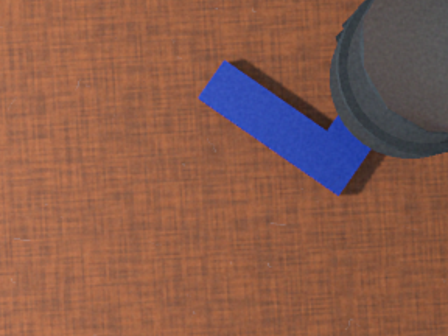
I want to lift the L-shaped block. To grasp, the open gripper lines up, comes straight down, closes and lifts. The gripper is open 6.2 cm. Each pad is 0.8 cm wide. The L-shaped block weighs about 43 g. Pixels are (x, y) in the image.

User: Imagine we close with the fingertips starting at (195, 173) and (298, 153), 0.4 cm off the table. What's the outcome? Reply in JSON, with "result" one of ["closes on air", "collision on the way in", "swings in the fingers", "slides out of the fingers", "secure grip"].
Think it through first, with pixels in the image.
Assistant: Way in: a finger hits the L-shaped block at (297, 147).
Answer: {"result": "collision on the way in"}
